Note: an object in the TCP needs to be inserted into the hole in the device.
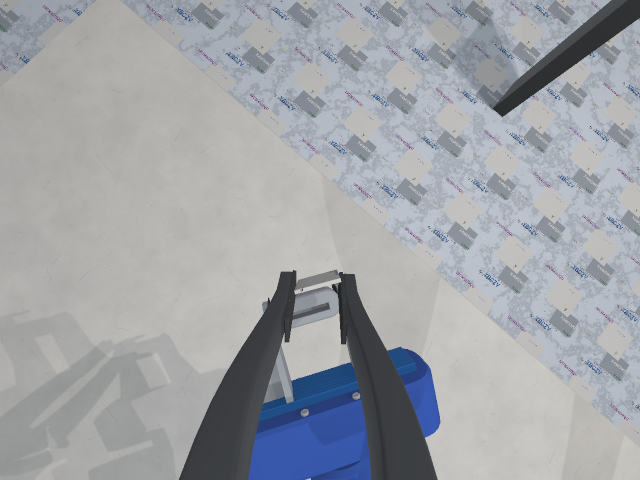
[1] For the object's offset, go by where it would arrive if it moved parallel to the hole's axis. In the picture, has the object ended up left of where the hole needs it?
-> No
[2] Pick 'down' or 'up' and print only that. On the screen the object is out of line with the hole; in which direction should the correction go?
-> down
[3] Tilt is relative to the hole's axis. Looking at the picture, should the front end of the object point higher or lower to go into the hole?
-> lower
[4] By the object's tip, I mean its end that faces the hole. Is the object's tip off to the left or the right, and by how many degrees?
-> The right, 6°
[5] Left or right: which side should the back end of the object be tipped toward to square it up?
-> Right
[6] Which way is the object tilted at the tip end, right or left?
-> Right
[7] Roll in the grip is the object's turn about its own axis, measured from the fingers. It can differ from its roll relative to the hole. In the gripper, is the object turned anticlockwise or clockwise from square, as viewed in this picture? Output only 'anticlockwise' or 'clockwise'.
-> anticlockwise
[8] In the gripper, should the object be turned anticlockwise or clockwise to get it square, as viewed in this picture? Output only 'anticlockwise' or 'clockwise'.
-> clockwise
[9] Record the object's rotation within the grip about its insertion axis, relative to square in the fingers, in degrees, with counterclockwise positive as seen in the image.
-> +17°
